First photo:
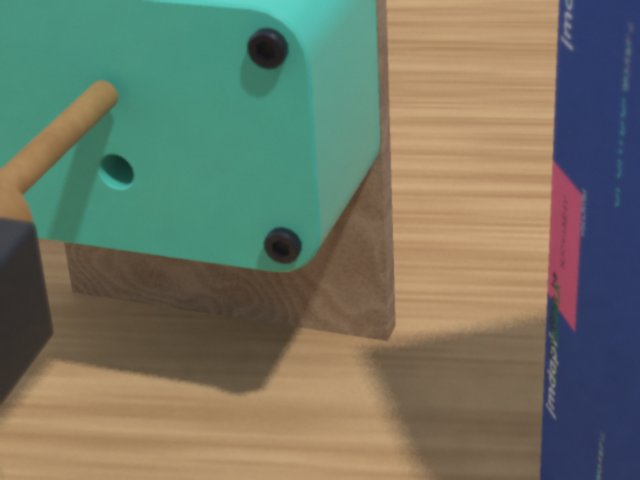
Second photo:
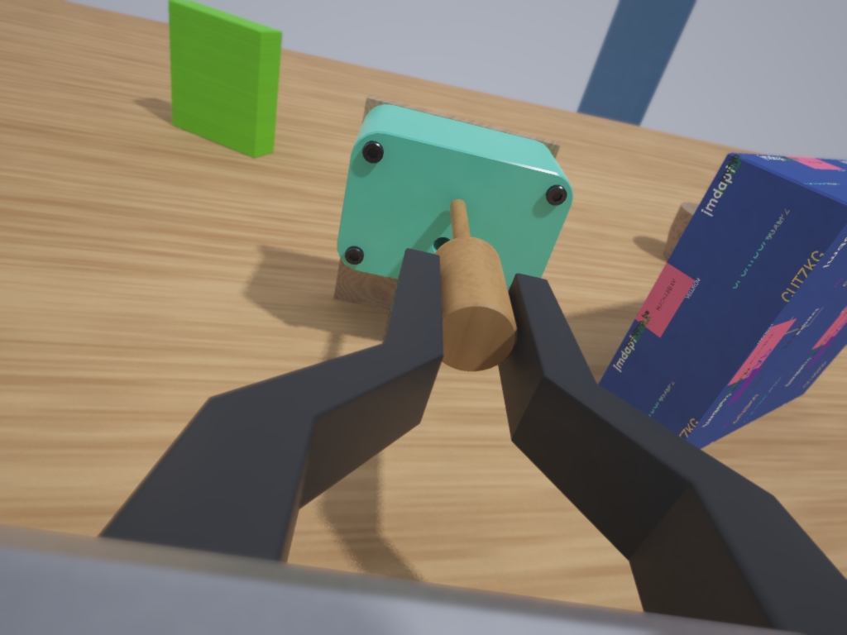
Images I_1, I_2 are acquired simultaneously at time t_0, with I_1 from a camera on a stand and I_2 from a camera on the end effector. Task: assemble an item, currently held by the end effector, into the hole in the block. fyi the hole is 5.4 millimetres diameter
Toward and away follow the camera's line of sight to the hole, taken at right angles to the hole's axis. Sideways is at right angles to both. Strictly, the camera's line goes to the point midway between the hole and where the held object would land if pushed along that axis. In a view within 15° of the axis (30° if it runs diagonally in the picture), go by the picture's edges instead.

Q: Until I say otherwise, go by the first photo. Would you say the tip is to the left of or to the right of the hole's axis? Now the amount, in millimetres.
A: left, 9 mm

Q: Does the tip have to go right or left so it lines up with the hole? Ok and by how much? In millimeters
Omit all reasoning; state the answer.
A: right, 9 mm

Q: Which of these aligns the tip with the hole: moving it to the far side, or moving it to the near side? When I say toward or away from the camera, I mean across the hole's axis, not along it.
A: far side

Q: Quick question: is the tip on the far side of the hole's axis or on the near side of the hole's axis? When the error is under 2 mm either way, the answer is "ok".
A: near side

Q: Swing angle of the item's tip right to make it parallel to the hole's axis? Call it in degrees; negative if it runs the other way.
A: 0.0

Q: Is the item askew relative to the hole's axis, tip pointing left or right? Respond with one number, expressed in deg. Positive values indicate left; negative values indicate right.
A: 0.0
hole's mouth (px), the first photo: (115, 171)
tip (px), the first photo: (104, 94)
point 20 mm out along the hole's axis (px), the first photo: (50, 241)
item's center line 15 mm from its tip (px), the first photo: (53, 142)
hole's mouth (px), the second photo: (442, 246)
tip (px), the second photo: (457, 206)
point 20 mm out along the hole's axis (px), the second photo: (444, 282)
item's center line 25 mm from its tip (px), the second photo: (463, 249)
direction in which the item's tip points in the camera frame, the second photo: [0.00, -0.56, 0.83]
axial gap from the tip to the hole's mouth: 1 mm
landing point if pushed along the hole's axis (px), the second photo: (457, 204)
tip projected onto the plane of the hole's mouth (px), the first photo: (108, 90)

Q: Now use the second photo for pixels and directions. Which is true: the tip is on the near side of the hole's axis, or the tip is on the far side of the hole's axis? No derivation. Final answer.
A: near side

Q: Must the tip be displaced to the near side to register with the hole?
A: no
